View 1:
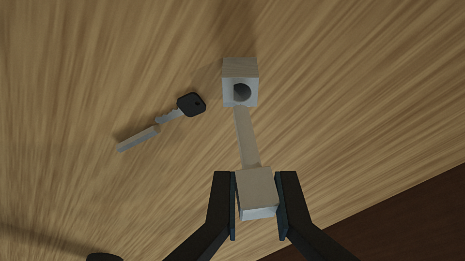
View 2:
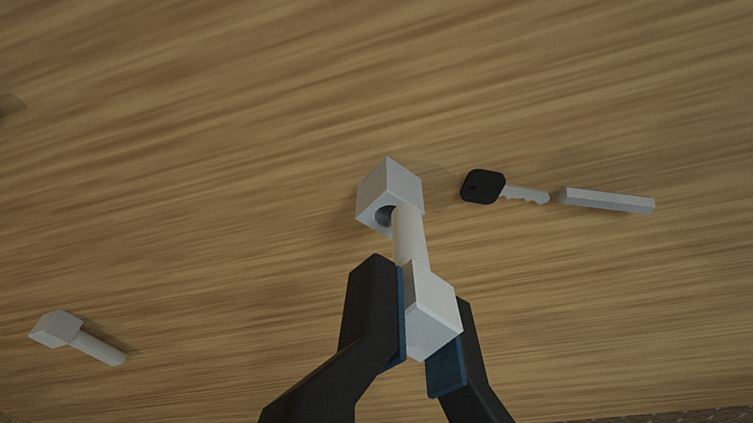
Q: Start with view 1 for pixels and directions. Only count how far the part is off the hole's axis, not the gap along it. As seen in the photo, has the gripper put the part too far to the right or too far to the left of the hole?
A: It has put it too far to the left.
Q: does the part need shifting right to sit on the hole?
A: yes
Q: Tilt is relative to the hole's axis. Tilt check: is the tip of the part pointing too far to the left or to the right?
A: left
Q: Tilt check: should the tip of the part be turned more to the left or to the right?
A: right
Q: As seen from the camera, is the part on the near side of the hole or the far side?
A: far
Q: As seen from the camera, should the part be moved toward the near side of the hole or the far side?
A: near
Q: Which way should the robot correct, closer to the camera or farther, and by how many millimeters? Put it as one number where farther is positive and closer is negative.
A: -10 mm
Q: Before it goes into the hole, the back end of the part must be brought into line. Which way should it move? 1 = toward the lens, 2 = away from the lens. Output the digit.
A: 1
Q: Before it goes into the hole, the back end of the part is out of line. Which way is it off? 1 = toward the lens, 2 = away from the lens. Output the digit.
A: 2
